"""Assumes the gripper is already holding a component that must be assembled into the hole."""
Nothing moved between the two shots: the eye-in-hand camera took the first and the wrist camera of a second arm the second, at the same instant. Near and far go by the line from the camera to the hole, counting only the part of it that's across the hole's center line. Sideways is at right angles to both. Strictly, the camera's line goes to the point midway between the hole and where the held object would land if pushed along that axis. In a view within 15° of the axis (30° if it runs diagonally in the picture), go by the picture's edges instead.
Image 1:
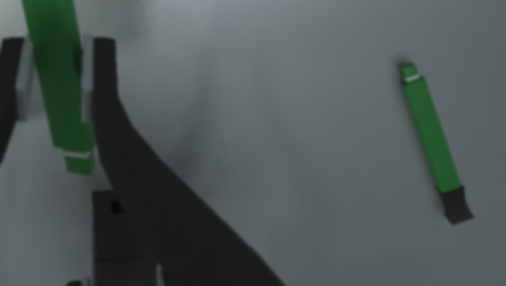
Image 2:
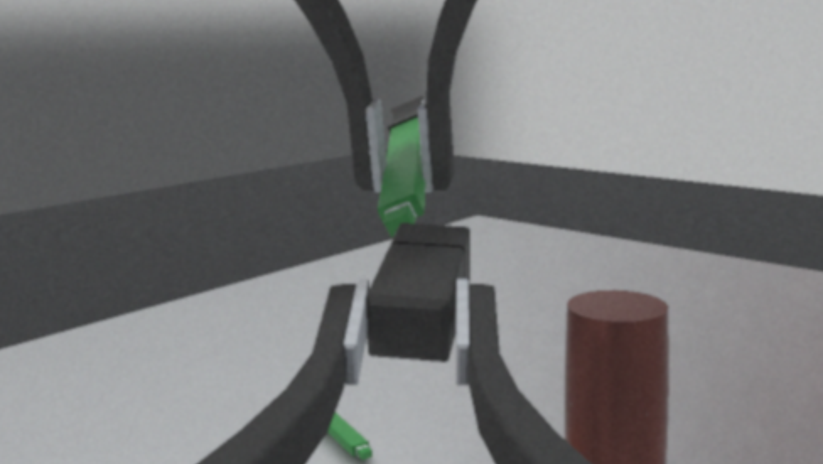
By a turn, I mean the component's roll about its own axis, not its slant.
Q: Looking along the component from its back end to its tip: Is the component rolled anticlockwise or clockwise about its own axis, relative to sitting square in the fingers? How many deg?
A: Clockwise, 20 deg

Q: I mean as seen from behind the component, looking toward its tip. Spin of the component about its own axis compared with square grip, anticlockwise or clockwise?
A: Clockwise
